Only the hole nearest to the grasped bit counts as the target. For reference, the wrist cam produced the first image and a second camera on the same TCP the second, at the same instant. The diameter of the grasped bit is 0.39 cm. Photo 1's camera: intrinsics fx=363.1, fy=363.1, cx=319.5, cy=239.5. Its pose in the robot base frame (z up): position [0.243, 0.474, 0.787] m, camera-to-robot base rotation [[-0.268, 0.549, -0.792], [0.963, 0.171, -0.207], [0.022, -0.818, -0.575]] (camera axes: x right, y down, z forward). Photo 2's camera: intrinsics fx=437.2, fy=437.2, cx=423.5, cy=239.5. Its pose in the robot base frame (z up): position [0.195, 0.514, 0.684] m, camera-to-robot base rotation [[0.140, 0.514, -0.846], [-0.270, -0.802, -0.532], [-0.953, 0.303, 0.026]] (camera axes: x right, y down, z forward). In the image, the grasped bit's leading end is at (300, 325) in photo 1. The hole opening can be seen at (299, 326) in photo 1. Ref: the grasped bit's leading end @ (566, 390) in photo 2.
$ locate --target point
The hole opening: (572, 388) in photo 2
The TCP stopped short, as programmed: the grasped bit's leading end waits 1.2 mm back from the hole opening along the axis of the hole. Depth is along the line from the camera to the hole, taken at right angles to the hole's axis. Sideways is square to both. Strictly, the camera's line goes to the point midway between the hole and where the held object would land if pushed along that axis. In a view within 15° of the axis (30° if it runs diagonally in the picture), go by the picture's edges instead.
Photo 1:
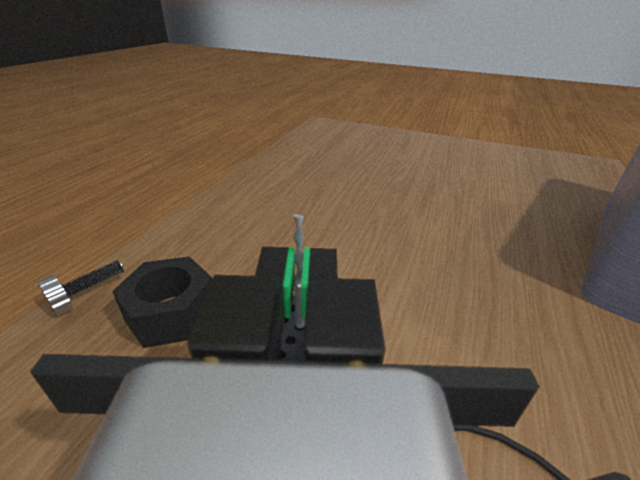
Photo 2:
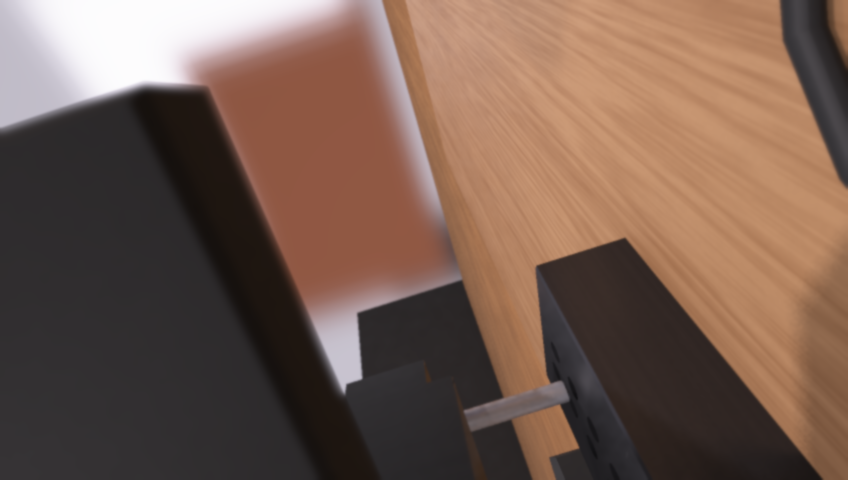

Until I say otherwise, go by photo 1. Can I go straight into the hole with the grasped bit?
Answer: Yes. It's lined up and straight, so push it straight in.
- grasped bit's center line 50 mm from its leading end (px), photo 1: (298, 226)
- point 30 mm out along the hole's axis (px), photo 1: (299, 272)
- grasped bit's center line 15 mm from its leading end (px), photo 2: (490, 413)
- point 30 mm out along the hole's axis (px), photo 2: (421, 434)
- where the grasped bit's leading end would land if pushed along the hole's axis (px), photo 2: (573, 388)
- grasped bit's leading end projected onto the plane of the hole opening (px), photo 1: (300, 327)
